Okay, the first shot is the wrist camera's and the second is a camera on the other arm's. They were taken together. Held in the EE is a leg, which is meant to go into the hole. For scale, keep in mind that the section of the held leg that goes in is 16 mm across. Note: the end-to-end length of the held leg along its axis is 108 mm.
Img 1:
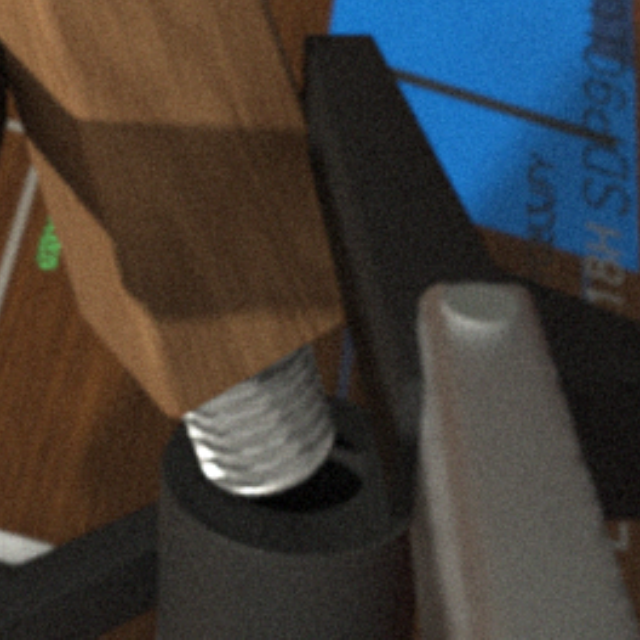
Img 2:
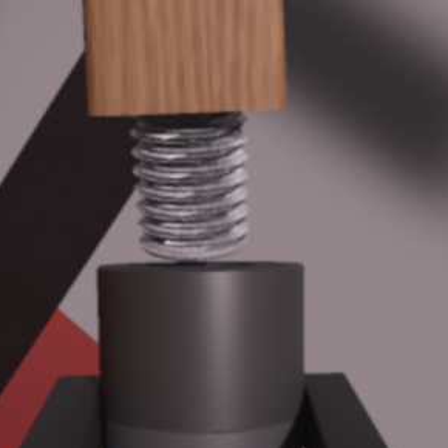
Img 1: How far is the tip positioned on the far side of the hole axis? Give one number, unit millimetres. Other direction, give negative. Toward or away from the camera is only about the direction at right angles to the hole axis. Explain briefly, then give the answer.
Img 1: tip at (268, 444), hole at (293, 465)
Img 2: tip at (193, 243), hole at (200, 264)
Let g be the gap along the axis, d the offset away from img 1's camera, and s the offset to the right in img 1
s ≈ -2.9 mm
In img 1 it looks 2.0 mm out along the axis: 0.8 g + 0.6 d + 0.01 s = 2.0
In img 2 it looks -0.9 mm across the axis (right is positive): -0.84 d + 0.54 s = -0.9
Solving: g = 3.1 mm, d = -0.8 mm
Answer: -0.8

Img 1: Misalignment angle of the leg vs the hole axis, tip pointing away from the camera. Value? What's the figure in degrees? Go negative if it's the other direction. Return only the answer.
+9

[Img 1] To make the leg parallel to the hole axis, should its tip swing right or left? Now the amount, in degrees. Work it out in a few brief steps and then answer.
Tip at (268, 444)
50 mm back along its center line: (141, 68)
If it were straight, that would be at (288, 25)
The difference has a component of 140.3 px left
At about 10.16 px/mm, that's 140.3 / 10.16 = 13.8 mm
Its rear end leans asin(13.8 / 50) = 16° that way, so its tip points right
Answer: 16° left

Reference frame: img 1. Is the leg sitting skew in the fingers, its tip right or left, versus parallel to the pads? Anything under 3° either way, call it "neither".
Right

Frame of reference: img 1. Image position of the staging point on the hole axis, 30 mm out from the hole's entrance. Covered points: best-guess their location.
(306, 230)

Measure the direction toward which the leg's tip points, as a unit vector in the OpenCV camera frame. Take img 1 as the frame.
[0.27, 0.85, 0.45]

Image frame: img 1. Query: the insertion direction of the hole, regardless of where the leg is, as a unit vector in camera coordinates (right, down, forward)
[-0.02, 0.93, 0.36]

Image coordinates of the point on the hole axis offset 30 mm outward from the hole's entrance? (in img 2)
(198, 51)

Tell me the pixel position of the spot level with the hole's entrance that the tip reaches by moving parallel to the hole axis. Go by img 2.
(194, 265)

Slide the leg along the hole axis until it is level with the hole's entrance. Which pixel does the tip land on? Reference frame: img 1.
(267, 467)
